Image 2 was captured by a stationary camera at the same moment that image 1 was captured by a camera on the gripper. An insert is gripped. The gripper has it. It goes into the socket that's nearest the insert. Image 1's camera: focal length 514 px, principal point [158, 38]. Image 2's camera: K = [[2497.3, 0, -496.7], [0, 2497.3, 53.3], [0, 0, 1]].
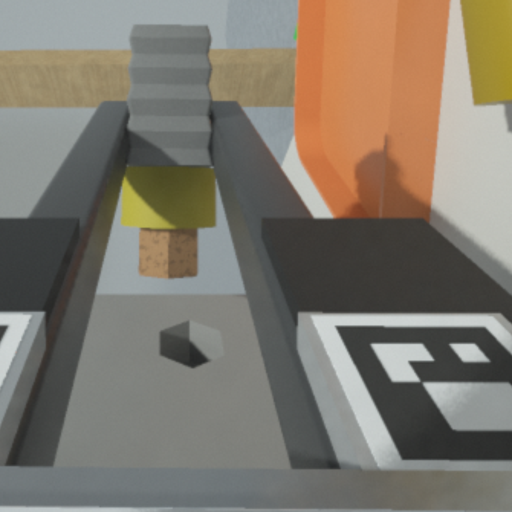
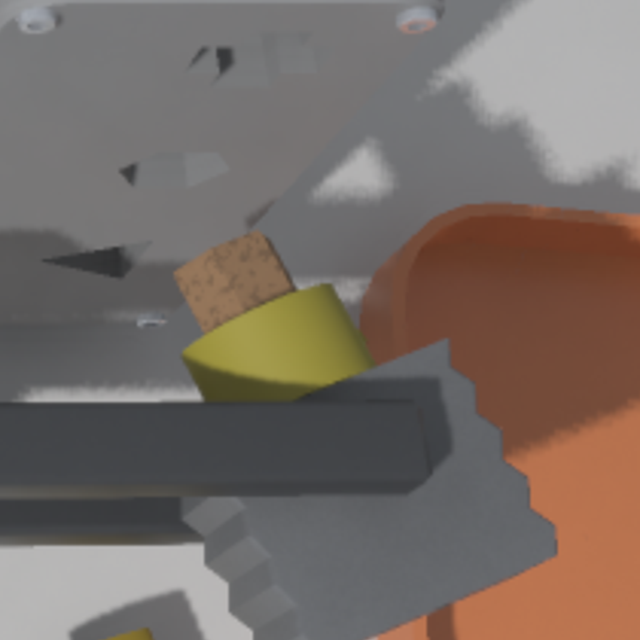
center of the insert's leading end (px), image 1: [168, 273]
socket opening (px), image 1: [191, 342]
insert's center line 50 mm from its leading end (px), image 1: [169, 82]
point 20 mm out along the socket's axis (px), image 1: [190, 266]
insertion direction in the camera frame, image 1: [0.01, 1.00, 0.08]
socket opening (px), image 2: [174, 170]
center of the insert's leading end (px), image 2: [220, 253]
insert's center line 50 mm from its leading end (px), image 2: [380, 551]
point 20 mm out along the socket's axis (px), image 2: [191, 288]
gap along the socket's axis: 16.2 mm
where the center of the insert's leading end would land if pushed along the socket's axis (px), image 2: [206, 156]
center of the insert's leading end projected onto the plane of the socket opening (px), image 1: [168, 333]
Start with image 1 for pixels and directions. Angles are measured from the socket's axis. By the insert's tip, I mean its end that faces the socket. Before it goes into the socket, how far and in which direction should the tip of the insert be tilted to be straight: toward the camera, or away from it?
21° away from the camera
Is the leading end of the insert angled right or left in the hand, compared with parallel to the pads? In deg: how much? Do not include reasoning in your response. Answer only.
left, 1°
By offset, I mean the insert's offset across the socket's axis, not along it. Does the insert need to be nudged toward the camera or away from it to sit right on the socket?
Toward it
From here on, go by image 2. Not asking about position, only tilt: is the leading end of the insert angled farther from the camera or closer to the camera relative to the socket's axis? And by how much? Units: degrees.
closer, 8°
